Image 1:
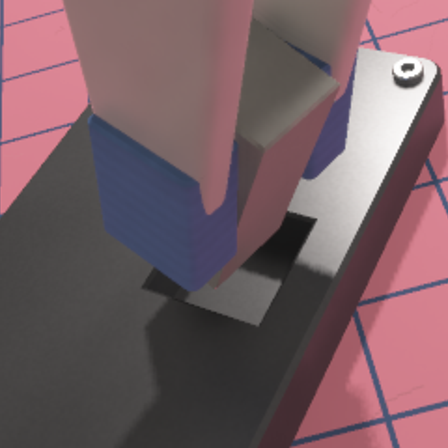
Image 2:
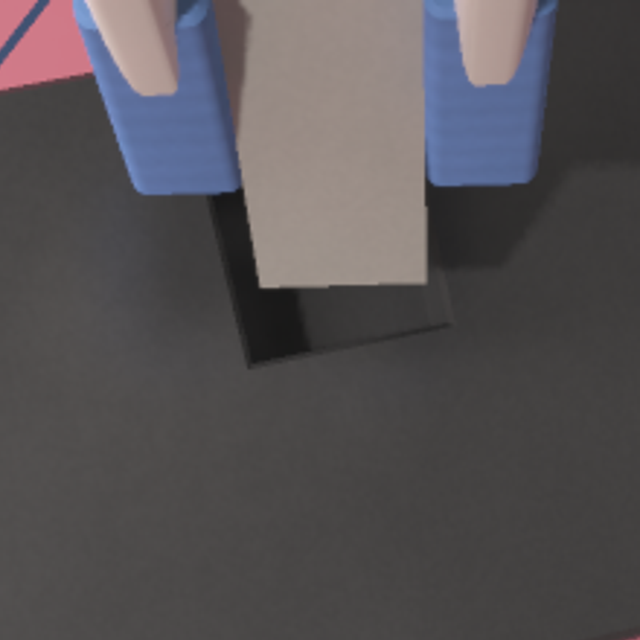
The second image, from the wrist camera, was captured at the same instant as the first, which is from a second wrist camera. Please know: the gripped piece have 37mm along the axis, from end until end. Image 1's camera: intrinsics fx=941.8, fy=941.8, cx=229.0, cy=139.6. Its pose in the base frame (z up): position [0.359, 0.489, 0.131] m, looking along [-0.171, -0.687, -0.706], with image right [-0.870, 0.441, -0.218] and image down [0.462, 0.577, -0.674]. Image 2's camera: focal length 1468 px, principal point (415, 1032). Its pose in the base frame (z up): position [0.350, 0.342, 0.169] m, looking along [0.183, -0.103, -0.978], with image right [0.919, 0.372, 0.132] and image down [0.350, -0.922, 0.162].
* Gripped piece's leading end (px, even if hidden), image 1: (210, 227)
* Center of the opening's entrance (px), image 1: (229, 253)
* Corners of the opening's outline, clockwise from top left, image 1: (205, 192), (312, 221), (257, 324), (145, 286)
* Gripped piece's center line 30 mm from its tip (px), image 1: (245, 112)
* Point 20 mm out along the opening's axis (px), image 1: (199, 172)
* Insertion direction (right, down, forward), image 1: [0.22, 0.67, 0.71]
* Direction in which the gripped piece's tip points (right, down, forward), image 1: [-0.17, 0.57, 0.81]
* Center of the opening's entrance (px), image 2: (326, 234)
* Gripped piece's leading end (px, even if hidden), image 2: (342, 218)
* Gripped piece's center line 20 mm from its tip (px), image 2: (326, 29)
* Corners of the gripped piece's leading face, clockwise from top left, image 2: (265, 155), (418, 150), (421, 282), (265, 287)
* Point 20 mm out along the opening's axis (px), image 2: (343, 147)
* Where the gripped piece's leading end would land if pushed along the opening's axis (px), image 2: (336, 246)
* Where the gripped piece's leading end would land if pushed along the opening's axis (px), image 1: (220, 254)
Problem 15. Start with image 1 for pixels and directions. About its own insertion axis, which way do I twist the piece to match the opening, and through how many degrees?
Counterclockwise, through 13 degrees.
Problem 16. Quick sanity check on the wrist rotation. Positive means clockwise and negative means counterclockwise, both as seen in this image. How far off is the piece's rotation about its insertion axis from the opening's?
13°
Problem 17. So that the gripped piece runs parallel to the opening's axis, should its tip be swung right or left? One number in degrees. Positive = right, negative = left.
19
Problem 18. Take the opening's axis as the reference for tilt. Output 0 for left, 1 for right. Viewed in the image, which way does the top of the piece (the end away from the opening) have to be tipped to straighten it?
0
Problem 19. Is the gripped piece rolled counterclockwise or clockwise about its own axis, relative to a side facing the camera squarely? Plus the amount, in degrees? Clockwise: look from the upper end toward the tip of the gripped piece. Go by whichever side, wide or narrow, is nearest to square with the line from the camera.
Clockwise, 27°
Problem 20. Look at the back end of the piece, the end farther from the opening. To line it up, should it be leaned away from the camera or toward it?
Away
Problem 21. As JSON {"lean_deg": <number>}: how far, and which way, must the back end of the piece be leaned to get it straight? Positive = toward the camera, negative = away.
{"lean_deg": -15}
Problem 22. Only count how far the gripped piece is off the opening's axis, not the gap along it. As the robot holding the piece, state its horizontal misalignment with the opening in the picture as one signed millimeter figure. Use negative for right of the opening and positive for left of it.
+1 mm
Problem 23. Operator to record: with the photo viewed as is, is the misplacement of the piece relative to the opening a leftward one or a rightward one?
Leftward
